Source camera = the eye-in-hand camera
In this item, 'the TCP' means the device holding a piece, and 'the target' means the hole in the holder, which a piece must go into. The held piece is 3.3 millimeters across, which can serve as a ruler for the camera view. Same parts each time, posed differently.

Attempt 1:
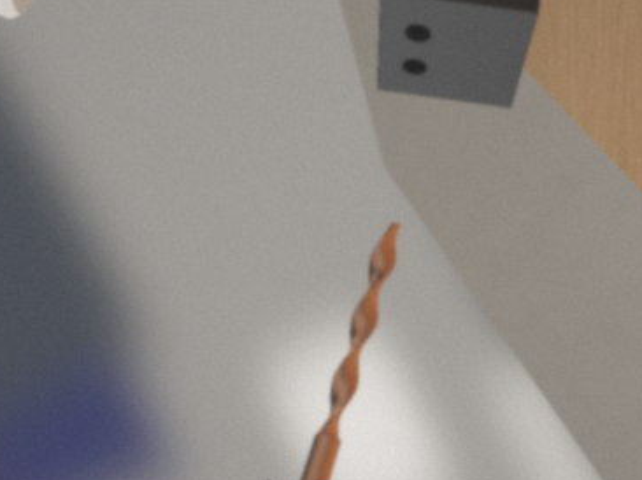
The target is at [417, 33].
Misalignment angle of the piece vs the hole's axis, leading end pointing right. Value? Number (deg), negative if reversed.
9
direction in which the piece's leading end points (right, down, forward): [0.24, -0.90, 0.37]

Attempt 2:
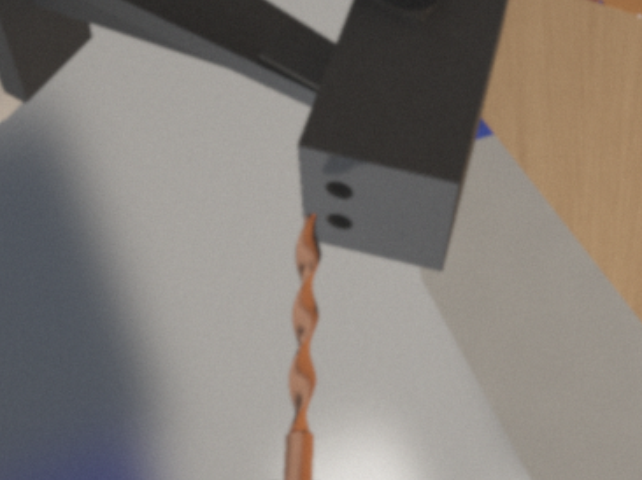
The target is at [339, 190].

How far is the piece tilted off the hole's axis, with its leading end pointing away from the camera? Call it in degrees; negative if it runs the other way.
-3

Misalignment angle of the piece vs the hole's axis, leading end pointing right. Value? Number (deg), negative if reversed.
-15
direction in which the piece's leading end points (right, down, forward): [-0.02, -0.92, 0.38]

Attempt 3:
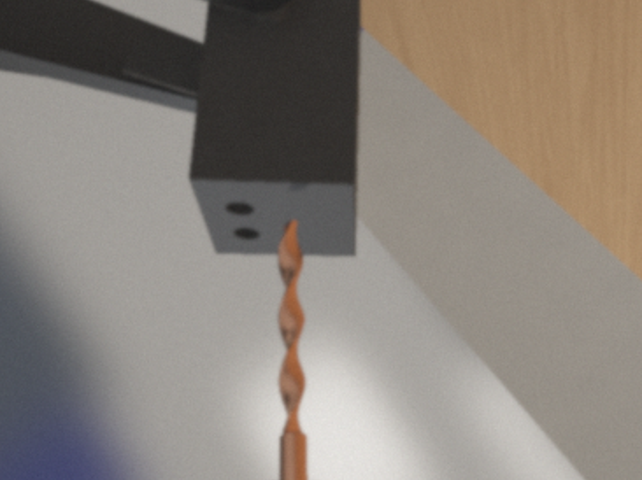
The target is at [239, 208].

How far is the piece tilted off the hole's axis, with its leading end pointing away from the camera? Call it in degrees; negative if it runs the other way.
3

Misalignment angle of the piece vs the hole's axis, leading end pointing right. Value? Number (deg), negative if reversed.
-3
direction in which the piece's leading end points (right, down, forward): [-0.09, -0.90, 0.42]

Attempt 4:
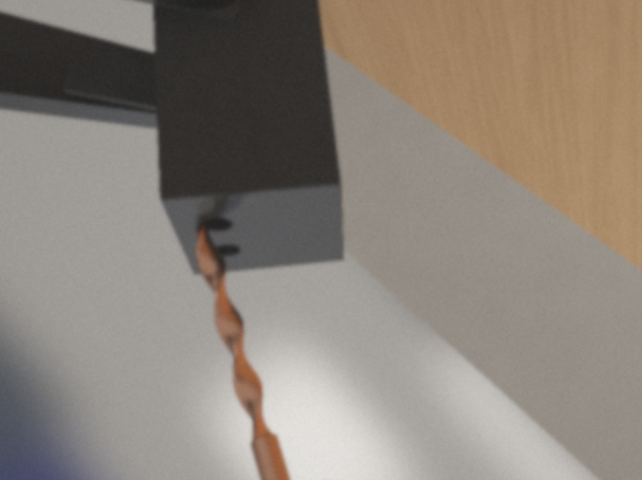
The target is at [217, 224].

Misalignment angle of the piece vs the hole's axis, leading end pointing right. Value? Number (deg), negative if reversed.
-11
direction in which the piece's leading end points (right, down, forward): [-0.35, -0.89, 0.31]

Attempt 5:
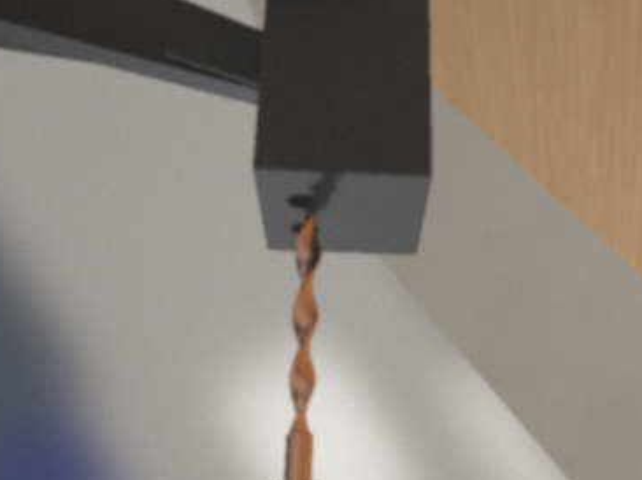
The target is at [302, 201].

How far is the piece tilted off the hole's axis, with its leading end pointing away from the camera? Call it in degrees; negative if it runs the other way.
0

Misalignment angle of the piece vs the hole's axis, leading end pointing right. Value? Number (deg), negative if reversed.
0
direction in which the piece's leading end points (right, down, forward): [-0.02, -0.92, 0.38]

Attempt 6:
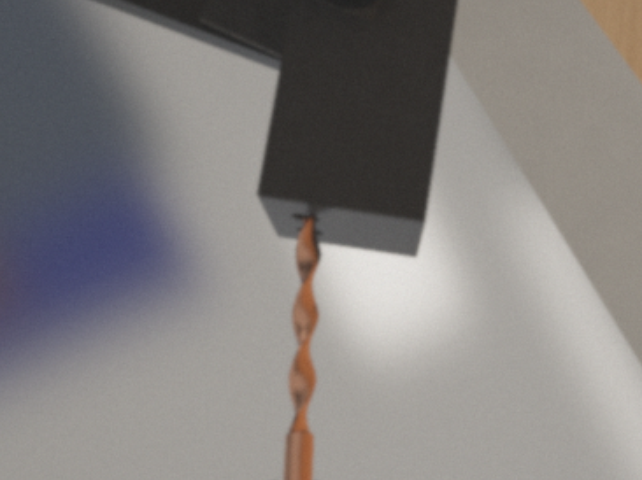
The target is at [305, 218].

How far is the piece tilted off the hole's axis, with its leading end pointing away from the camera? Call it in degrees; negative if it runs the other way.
14

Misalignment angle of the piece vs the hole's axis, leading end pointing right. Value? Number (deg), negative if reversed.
-6
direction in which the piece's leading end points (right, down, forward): [-0.02, -0.92, 0.38]
